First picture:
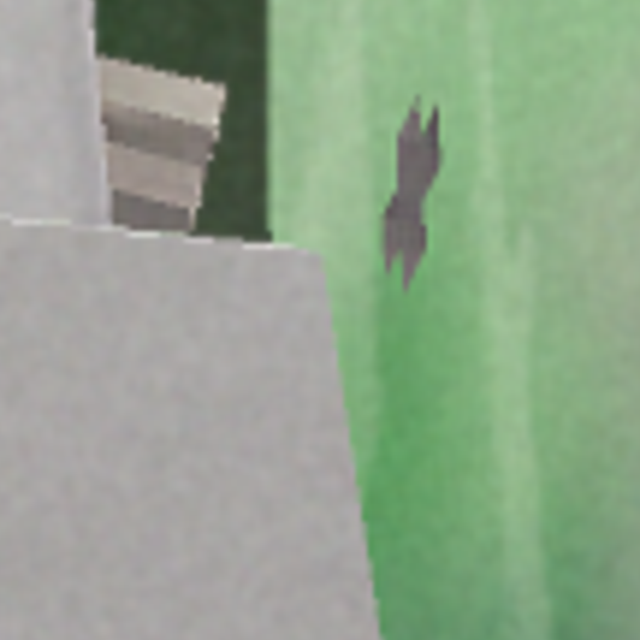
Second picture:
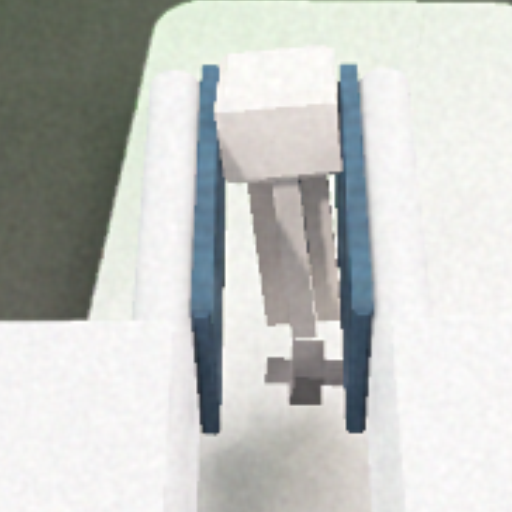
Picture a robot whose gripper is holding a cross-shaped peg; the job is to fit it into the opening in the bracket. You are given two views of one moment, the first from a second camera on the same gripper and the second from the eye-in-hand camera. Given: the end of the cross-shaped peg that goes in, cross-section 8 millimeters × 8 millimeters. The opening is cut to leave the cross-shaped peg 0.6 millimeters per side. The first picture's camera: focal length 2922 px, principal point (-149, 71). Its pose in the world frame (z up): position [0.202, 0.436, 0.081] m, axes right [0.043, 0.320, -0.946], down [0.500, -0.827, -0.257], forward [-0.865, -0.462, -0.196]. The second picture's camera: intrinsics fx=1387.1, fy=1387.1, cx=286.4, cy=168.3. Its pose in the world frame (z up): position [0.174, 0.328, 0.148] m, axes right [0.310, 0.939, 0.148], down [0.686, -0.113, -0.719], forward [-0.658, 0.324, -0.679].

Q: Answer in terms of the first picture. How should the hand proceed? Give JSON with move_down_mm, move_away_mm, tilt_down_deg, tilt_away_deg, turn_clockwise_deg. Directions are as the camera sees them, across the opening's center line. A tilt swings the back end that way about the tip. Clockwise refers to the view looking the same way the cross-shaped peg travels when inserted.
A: {"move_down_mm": -0.2, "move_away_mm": 0.2, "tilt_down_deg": 6, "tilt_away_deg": -11, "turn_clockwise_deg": 4}
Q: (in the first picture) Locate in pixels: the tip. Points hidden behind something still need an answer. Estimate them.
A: (206, 166)
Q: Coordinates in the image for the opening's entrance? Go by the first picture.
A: (410, 192)
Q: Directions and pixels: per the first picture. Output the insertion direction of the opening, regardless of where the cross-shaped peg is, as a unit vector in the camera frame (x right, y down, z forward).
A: [0.99, 0.15, 0.06]
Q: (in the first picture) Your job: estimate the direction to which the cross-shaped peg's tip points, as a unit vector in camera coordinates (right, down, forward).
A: [0.96, 0.25, -0.14]
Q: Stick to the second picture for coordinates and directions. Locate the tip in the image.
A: (304, 315)
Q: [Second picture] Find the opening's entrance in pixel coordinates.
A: (306, 371)
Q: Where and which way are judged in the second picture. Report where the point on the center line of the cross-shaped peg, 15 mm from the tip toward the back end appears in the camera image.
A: (289, 195)
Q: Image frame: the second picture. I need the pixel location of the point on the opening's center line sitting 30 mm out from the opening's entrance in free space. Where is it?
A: (299, 172)
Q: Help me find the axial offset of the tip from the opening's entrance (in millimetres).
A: 10
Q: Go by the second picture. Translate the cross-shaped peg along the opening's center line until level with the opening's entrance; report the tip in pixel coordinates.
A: (306, 373)
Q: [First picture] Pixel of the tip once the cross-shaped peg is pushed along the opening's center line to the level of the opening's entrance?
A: (410, 197)
